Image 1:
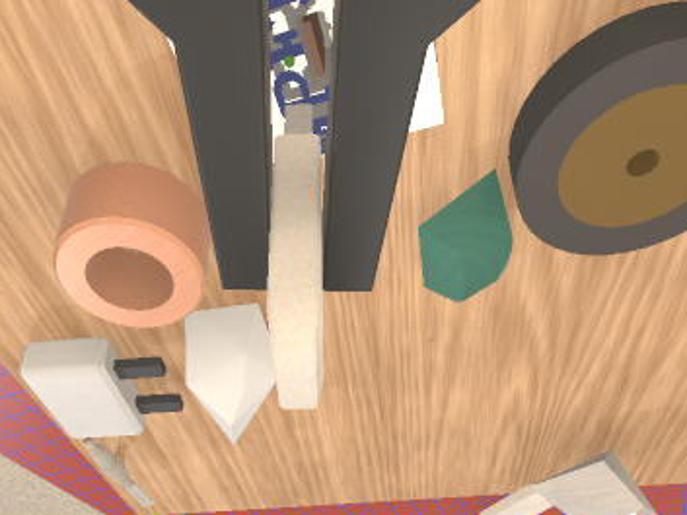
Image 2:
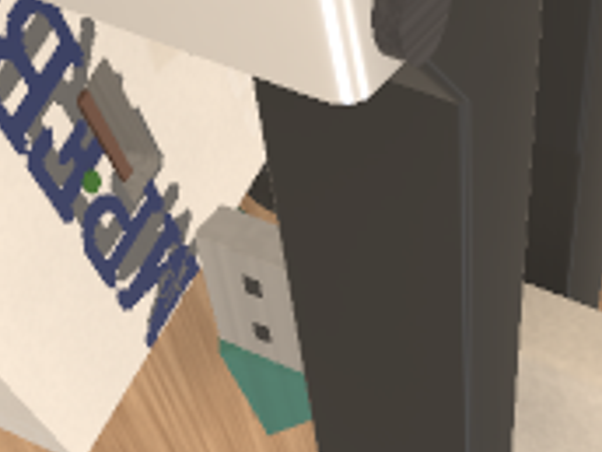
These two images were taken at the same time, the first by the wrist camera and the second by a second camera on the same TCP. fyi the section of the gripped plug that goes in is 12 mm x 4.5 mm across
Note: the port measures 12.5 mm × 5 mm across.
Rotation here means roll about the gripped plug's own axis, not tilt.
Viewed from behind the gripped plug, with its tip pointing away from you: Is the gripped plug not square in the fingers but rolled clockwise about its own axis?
No
